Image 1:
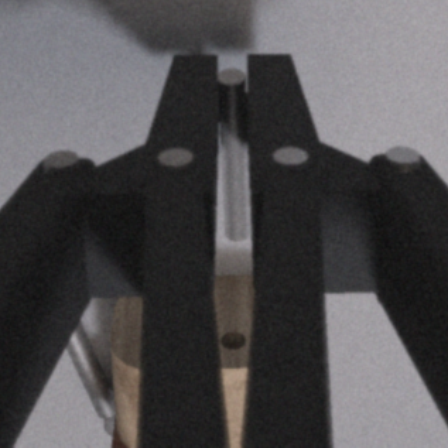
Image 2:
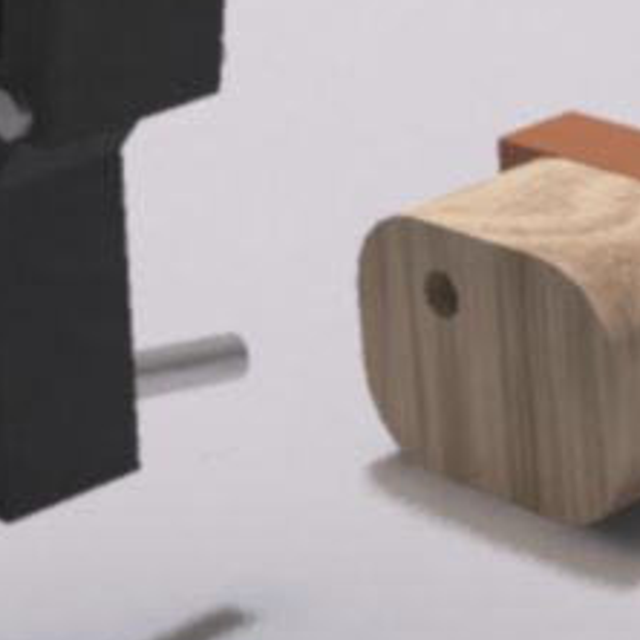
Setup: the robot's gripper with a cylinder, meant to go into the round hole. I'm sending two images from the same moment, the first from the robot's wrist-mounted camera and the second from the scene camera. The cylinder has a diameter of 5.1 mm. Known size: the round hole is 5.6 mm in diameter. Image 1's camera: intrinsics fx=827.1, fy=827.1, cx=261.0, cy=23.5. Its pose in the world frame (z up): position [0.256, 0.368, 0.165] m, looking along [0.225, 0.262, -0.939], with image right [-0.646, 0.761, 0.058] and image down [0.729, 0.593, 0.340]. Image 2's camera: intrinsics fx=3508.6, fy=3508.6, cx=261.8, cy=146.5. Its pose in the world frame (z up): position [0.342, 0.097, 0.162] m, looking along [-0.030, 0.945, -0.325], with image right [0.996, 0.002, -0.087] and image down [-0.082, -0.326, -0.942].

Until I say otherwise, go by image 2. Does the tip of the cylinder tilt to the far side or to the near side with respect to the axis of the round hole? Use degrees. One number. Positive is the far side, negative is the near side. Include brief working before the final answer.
If it were straight, the cylinder would be seen about 56° from end-on
It's seen about 50° from end-on
Its tail end leans 56 - 50 = 6° to the near side, so its tip points to the far side
So: +6

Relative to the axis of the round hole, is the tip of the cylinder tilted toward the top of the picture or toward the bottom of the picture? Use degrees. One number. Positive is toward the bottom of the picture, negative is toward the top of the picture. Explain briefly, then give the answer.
Tip at (233, 356)
10 mm back along its center line: (158, 371)
If it were straight, that would be at (157, 386)
The difference has a component of 13.7 px toward the top of the picture
At about 9.87 px/mm, that's 13.7 / 9.87 = 1.4 mm
Its tail end leans asin(1.4 / 10) = 8° that way, so its tip points toward the bottom of the picture
So: +8

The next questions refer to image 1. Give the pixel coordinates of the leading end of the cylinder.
(237, 232)

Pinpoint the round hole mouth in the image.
(233, 340)

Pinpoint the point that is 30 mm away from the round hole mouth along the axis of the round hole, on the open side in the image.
(232, 219)

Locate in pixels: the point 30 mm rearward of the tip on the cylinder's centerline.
(232, 109)

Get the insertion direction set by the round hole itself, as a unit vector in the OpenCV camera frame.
[-0.01, 0.94, 0.34]

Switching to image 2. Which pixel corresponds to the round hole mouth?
(441, 294)

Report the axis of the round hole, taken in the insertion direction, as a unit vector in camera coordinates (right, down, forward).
[0.76, -0.27, 0.58]

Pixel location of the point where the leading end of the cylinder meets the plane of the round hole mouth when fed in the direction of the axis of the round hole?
(434, 276)

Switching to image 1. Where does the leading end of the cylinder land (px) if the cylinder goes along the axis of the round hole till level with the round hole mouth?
(237, 346)

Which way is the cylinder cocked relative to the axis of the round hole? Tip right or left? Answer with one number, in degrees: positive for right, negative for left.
+1

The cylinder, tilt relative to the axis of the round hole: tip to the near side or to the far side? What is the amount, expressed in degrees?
Far side, 10°

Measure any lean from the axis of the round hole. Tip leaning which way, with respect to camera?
Away from the camera.
